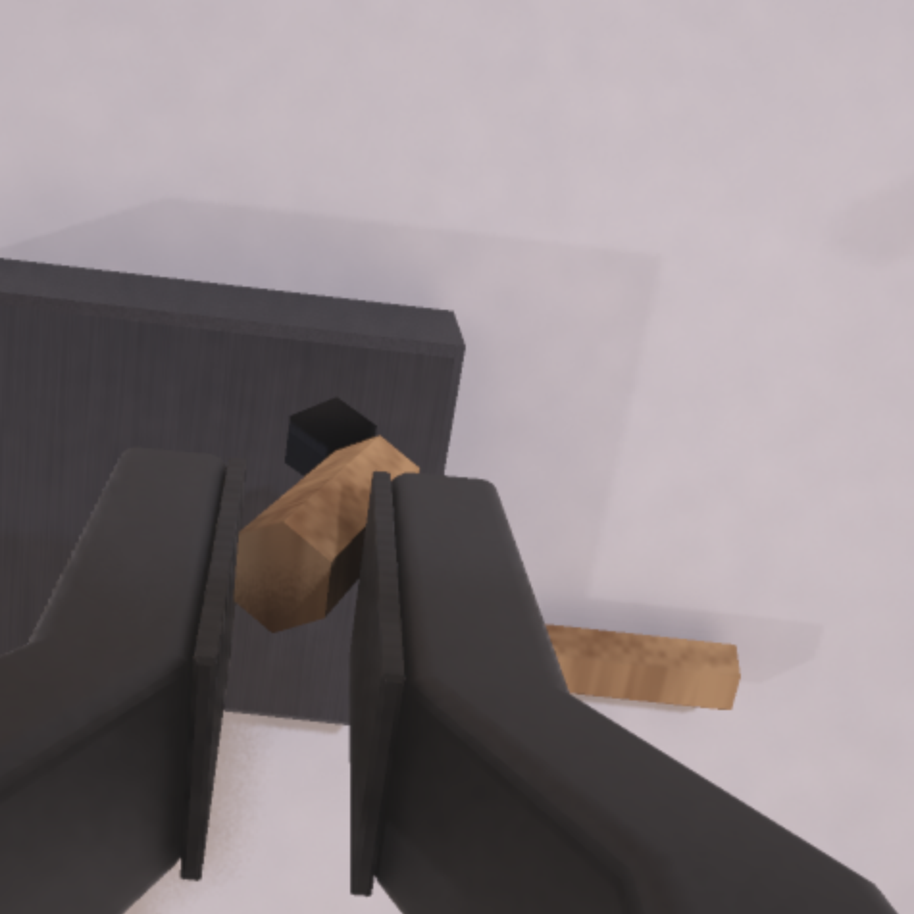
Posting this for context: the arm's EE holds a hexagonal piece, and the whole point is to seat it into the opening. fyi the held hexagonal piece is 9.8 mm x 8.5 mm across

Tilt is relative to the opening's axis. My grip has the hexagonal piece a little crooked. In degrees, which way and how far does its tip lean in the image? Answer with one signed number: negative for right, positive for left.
-18.6°

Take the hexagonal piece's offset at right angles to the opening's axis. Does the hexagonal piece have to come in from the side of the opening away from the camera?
No

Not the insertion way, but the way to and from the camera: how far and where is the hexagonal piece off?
3.9 mm too close to the camera

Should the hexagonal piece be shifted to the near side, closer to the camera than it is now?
No

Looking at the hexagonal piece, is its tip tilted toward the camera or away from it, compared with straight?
away

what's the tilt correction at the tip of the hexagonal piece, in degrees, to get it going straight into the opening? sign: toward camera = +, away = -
+4.5°

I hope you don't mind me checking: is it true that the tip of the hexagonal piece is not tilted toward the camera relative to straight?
Yes

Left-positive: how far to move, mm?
4.4 mm

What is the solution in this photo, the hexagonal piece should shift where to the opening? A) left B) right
A

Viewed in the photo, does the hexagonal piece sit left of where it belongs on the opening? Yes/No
No
